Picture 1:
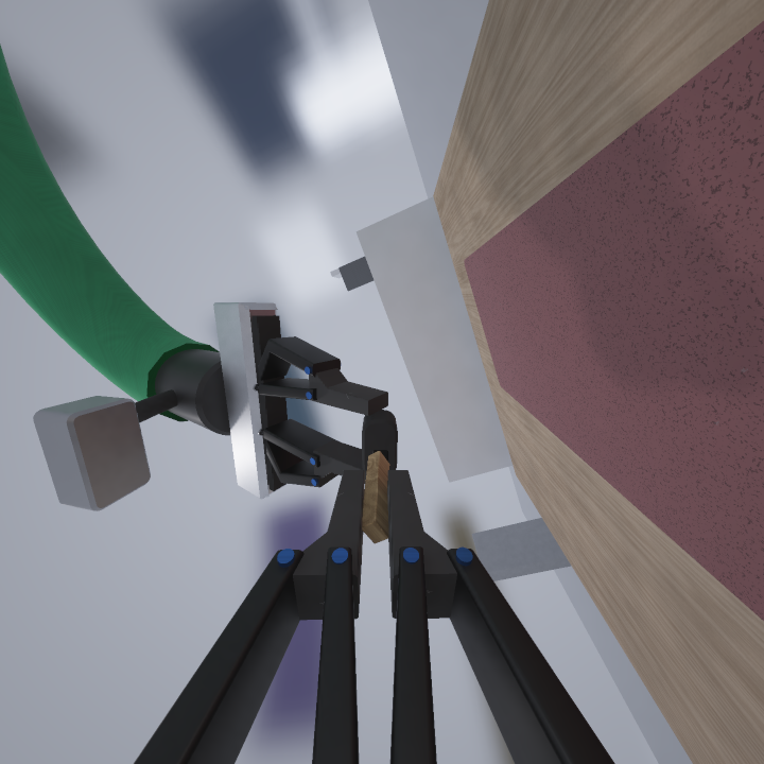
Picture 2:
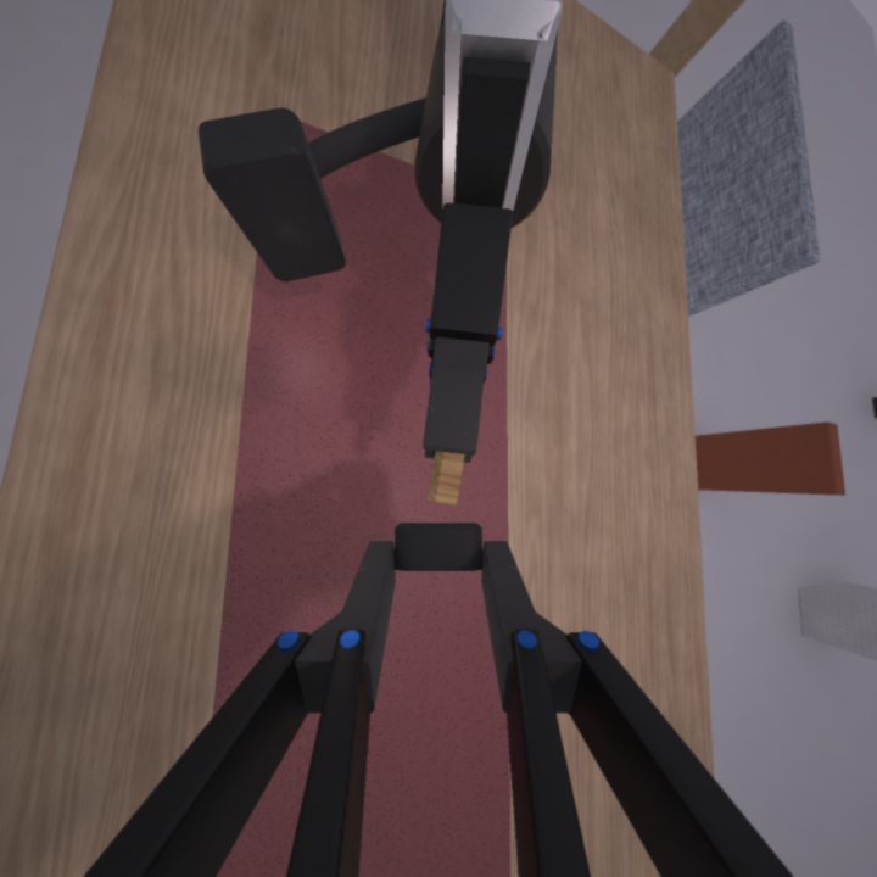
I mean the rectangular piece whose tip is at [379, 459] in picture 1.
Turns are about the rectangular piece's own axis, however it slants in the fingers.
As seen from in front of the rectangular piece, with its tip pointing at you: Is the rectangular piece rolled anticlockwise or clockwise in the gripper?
clockwise
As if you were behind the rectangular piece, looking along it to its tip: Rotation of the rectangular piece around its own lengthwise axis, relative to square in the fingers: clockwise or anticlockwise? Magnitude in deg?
32 degrees anticlockwise
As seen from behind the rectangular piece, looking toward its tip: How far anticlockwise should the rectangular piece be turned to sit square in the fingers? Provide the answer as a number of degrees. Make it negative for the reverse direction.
-32
